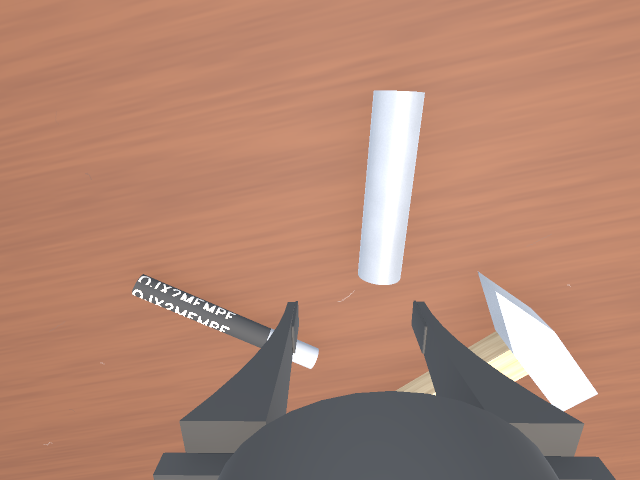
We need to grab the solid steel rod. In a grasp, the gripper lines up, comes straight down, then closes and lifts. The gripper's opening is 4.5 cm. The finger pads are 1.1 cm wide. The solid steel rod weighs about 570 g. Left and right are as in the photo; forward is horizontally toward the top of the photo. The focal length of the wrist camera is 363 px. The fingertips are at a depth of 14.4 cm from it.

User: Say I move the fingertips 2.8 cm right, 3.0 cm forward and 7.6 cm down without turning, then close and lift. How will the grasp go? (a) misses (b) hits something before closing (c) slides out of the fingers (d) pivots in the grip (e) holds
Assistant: a

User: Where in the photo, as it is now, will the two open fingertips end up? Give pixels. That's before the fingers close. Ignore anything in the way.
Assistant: (357, 194) and (437, 194)
